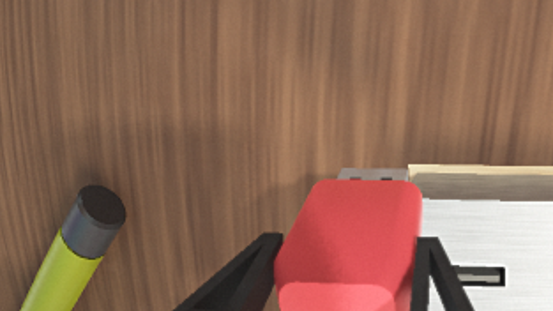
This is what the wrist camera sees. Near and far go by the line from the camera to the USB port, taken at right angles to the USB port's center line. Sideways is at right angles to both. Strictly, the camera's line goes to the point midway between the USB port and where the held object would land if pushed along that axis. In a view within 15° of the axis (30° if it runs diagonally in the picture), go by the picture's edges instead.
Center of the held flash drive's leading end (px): (374, 179)
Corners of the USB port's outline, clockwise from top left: (444, 264), (505, 266), (505, 287), (445, 285)
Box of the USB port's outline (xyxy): [444, 264, 505, 287]
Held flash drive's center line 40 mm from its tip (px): (340, 299)
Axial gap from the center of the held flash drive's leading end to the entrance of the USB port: 10 mm
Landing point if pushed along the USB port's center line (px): (388, 161)
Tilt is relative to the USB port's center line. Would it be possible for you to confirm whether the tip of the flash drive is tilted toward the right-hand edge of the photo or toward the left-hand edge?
It is tilted toward the left-hand edge.
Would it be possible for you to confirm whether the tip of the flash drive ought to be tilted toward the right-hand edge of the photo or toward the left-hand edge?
It ought to be tilted toward the right-hand edge.
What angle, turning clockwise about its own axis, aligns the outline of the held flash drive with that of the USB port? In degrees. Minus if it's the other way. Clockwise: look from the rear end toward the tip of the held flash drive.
-2
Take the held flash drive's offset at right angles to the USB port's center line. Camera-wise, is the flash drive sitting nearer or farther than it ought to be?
nearer
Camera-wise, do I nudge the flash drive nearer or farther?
farther
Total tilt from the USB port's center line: 8°
